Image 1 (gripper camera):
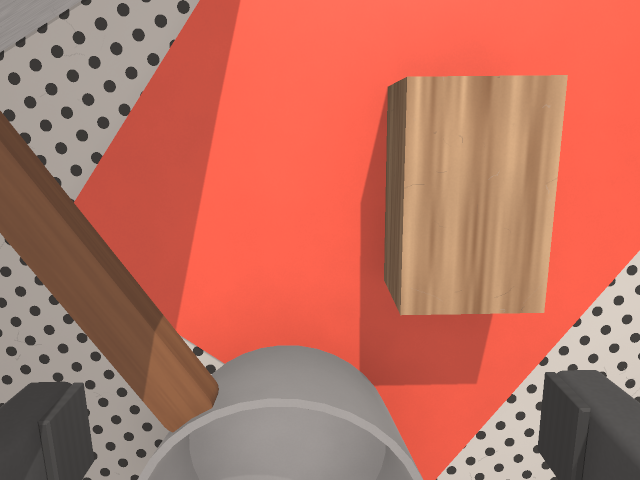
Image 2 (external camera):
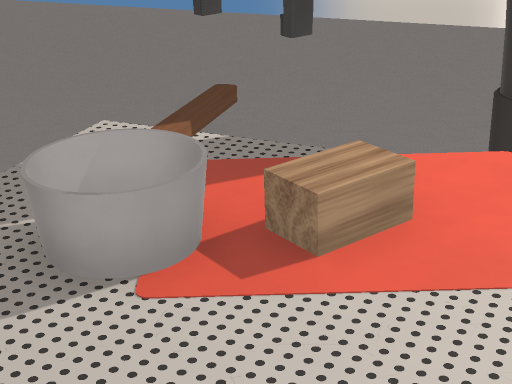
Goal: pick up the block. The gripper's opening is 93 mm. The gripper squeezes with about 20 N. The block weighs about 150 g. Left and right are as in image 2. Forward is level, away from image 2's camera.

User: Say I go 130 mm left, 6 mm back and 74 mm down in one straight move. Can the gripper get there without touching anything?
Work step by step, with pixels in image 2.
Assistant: Path of the gripper's tip: (249, 23) to (75, 130)
Height above the table: 142 mm to 68 mm
Nothing is in the way.
Answer: Yes.
